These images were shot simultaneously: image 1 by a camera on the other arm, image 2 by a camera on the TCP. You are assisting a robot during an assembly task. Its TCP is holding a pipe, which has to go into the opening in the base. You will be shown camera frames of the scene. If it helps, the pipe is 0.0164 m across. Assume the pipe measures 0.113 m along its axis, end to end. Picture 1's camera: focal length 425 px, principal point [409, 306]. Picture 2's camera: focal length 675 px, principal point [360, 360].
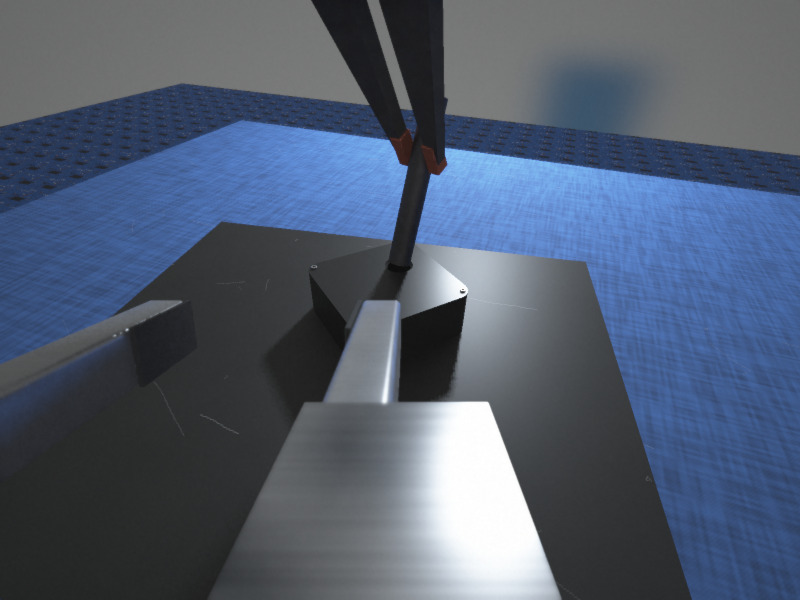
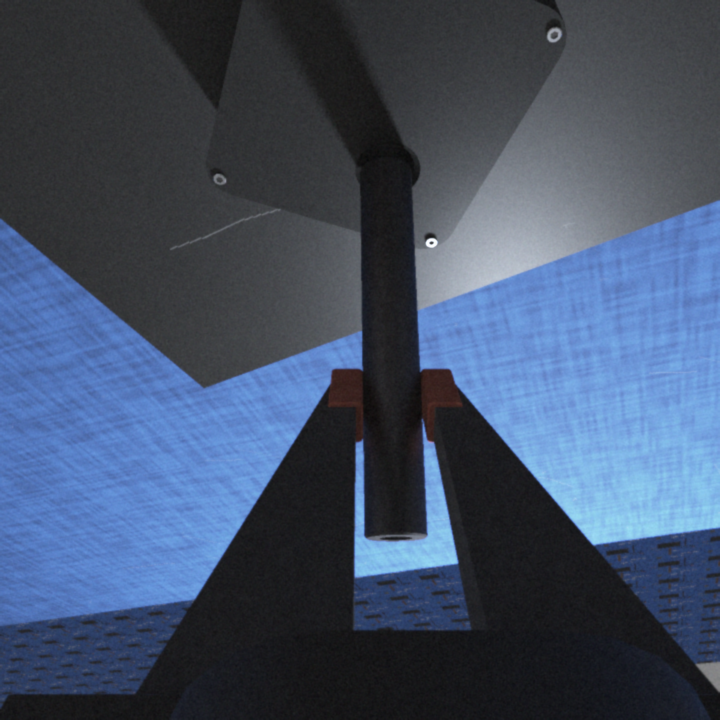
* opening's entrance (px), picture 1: [398, 264]
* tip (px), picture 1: [399, 262]
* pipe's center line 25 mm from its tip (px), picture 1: [406, 229]
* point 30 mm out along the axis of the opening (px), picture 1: [399, 228]
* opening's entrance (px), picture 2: [387, 170]
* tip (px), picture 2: [385, 173]
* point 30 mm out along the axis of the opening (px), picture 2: [390, 231]
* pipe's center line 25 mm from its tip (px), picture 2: [387, 241]
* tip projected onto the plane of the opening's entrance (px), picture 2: [385, 168]
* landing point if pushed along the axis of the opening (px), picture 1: [399, 265]

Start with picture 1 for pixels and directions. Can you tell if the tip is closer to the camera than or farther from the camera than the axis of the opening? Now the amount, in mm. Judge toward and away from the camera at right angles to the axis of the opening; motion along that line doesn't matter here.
1 mm closer

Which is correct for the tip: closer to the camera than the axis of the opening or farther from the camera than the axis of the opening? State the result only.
closer

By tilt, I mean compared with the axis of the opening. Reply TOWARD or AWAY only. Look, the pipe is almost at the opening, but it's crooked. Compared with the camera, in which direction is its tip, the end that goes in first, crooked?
TOWARD

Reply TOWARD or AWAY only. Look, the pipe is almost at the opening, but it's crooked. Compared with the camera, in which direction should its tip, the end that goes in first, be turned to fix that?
AWAY

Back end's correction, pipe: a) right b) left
b

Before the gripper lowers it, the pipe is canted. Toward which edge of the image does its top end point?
Right
